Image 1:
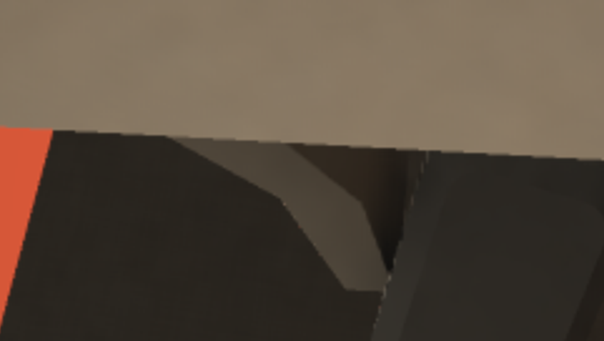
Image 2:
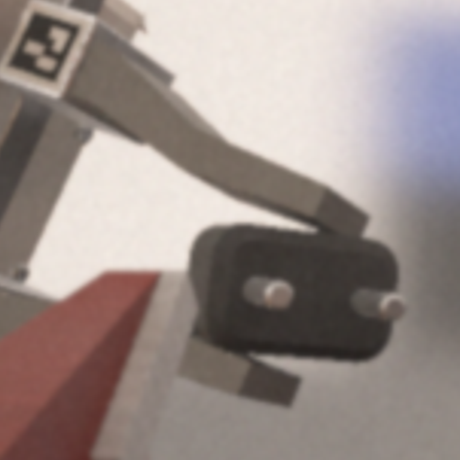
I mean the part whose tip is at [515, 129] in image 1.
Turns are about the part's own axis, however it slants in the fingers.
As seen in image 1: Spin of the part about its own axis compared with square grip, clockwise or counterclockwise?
Clockwise
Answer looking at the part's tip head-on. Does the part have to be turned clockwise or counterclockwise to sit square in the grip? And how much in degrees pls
Clockwise, 16.1°
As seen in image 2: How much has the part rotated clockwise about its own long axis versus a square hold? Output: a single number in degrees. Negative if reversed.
-16.1
